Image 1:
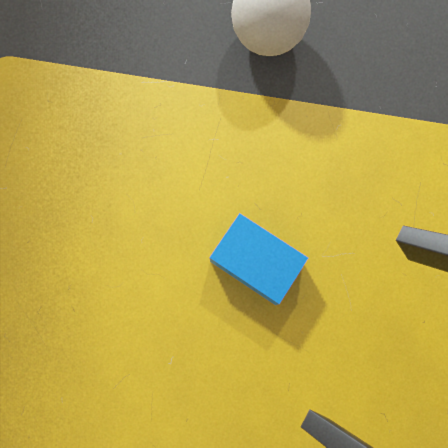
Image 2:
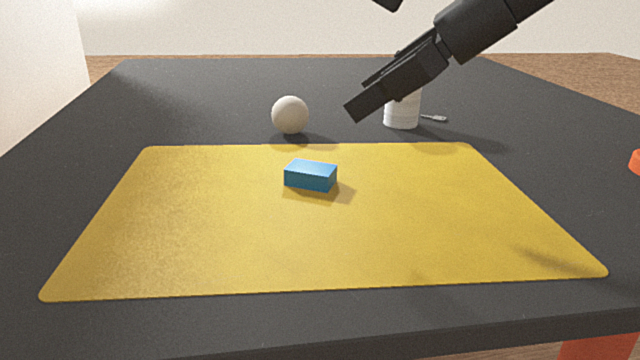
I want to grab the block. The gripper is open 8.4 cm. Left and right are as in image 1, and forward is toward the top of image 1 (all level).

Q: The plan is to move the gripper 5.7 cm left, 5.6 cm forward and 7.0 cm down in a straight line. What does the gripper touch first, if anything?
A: Nothing
